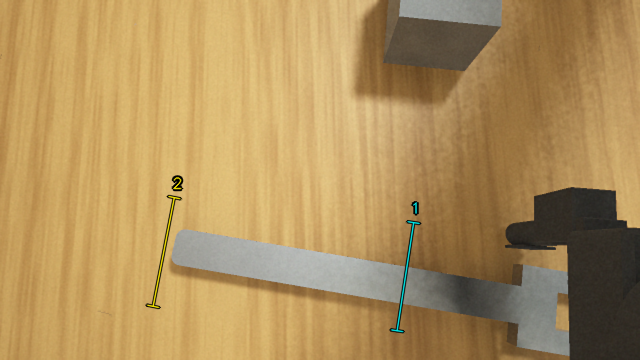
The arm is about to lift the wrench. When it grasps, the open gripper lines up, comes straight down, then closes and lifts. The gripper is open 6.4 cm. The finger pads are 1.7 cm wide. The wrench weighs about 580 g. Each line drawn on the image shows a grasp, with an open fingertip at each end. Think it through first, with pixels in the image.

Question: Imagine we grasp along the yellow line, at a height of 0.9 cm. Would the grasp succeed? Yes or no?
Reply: Open fingertips: [153, 306] and [174, 197]
Way in: clear.
The fingers overlap it by 0.3 cm from their tips.
They meet a corner or a slope.
That's too steep for friction to hold.
Answer: No
